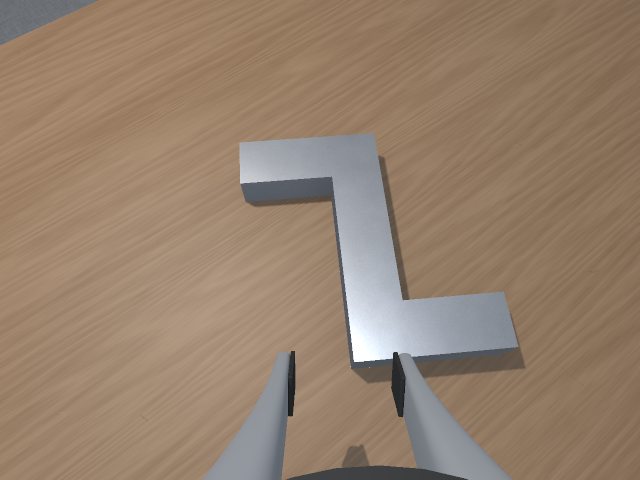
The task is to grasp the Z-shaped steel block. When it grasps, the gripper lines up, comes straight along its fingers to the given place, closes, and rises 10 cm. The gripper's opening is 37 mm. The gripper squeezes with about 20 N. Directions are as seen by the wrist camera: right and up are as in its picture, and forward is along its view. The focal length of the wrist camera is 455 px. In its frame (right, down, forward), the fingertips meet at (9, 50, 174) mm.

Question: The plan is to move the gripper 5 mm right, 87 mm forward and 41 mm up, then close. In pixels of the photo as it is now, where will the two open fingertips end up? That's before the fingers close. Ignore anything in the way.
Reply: (312, 253) and (377, 254)

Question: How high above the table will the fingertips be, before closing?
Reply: 17 mm

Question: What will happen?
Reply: A finger hits the Z-shaped steel block on the way in.
